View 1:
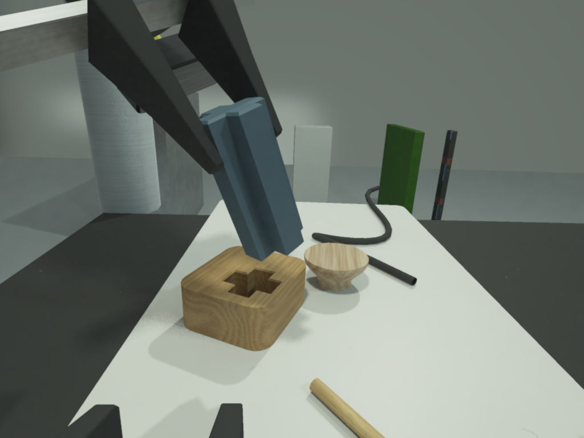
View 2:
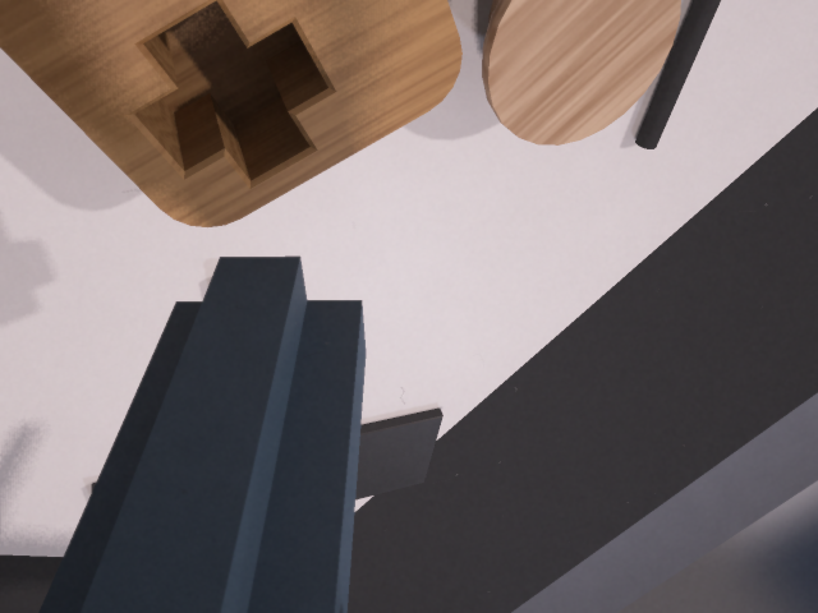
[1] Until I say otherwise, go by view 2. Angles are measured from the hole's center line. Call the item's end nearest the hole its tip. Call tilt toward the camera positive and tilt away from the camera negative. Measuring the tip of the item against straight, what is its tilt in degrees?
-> -6°

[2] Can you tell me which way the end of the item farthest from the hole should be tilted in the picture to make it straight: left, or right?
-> Right

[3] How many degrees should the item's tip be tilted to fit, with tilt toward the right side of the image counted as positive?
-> -19°

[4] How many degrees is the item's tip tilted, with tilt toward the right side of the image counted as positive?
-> 19°

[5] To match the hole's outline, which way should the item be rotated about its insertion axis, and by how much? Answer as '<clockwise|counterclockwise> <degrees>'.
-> counterclockwise 23

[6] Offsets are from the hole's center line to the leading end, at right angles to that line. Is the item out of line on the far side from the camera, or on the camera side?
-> On the far side from the camera, 25 mm.
